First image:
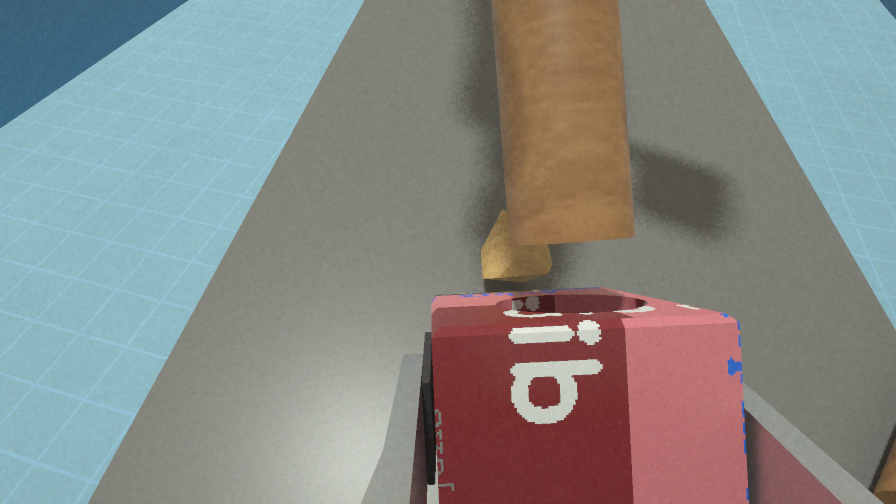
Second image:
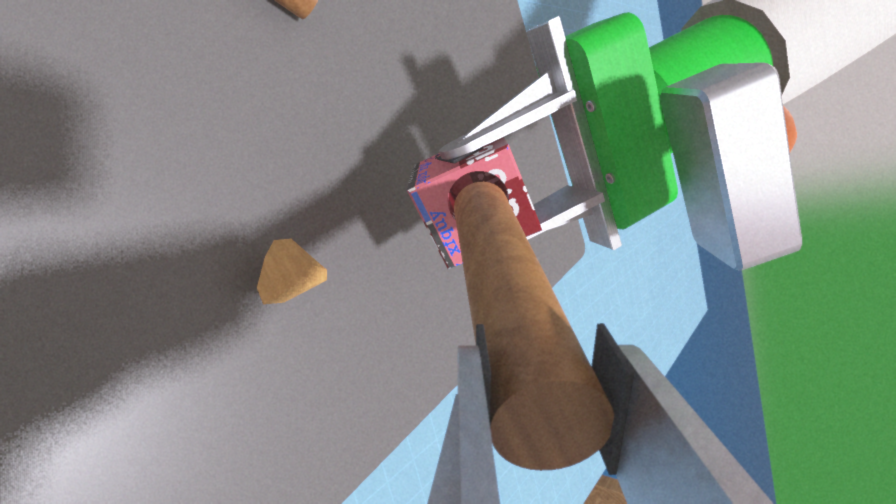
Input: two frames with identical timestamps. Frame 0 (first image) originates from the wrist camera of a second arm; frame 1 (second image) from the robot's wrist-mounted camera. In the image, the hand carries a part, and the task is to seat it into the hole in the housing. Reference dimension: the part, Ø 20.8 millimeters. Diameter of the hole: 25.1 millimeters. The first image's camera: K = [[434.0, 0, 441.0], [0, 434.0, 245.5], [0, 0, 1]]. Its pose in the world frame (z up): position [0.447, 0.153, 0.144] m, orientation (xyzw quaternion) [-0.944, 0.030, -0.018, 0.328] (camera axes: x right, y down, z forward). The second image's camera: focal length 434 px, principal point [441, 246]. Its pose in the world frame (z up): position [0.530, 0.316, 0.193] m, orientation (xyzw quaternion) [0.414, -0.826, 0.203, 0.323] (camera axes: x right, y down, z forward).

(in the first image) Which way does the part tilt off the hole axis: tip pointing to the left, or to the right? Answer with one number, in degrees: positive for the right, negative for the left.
1.4
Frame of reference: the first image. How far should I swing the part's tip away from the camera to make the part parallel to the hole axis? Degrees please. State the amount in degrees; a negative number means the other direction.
-2.1
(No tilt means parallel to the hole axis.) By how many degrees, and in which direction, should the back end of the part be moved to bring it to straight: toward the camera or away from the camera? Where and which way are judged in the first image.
2.1°, away from the camera
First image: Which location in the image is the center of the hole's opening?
[568, 302]
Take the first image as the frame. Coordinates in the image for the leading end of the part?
[570, 240]
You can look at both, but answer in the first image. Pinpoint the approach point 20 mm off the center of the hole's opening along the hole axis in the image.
[562, 187]
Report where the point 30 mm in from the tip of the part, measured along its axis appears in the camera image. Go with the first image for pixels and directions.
[557, 66]
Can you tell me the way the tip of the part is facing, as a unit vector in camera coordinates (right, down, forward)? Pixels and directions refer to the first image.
[0.08, 1.00, 0.02]
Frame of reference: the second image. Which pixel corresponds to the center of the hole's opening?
[478, 200]
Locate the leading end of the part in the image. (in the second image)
[480, 207]
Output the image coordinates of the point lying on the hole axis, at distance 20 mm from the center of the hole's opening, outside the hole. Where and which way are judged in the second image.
[482, 218]
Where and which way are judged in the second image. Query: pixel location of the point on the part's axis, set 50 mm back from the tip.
[501, 270]
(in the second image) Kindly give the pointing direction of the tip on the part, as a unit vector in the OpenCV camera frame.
[-0.03, -0.43, 0.90]
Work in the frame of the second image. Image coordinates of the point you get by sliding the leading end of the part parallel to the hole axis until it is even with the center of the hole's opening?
[478, 198]
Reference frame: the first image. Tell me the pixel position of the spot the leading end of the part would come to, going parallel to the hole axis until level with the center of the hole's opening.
[573, 302]
